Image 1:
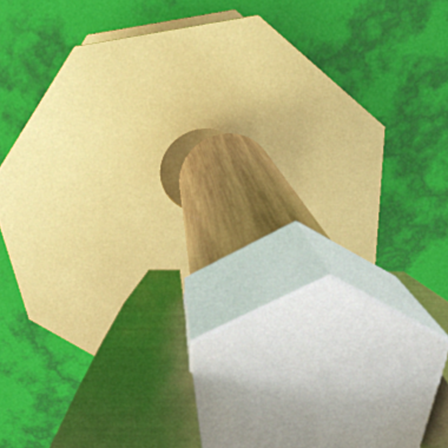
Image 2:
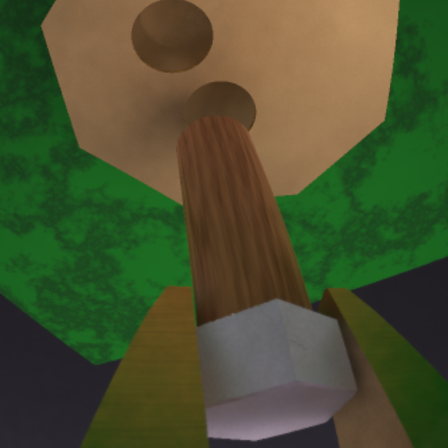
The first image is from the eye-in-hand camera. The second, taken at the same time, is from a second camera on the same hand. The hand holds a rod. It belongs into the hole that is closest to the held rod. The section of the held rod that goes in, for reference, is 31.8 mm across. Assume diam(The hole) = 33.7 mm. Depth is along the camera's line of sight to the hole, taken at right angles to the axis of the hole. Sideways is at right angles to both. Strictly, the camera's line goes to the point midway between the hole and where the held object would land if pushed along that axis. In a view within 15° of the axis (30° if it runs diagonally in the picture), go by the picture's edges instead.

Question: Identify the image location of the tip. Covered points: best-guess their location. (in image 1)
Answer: (225, 178)
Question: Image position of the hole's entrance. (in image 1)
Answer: (203, 172)
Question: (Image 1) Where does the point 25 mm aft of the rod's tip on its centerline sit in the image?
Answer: (234, 202)
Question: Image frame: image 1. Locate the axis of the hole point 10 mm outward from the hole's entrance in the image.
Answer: (205, 180)
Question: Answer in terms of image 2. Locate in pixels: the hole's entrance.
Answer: (220, 114)
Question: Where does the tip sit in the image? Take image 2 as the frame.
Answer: (213, 146)
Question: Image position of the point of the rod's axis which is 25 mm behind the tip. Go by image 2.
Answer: (223, 181)
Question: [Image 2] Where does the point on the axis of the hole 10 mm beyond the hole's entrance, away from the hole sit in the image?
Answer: (223, 124)
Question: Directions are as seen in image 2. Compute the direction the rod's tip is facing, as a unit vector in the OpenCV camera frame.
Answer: [-0.04, -0.79, 0.61]
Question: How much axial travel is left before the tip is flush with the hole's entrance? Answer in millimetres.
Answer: 21.7 mm
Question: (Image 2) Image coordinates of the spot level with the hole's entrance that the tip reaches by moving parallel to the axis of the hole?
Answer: (208, 123)
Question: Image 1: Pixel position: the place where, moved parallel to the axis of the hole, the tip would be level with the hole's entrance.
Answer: (217, 159)
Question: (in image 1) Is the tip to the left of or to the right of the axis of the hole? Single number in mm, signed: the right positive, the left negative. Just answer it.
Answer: +6.6
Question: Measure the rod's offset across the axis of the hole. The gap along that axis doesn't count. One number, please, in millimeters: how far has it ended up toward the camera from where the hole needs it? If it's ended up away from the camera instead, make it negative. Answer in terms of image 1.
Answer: +2.4 mm
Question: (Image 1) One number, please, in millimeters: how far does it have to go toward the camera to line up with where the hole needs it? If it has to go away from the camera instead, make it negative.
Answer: -2.4 mm
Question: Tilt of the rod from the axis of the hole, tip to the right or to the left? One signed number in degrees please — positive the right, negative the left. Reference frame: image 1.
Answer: +1
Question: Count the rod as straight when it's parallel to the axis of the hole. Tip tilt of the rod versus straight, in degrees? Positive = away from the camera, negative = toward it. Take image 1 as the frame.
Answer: +3°
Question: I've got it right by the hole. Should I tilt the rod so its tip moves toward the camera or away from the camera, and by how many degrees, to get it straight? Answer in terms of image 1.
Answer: Tip toward the camera, 3°
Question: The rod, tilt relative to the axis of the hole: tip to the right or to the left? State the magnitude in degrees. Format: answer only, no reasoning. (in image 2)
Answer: 1° left
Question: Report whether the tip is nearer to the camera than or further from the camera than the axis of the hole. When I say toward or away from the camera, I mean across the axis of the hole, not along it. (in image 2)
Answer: further
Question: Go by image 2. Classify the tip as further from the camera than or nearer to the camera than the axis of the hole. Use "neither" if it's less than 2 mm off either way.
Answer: further
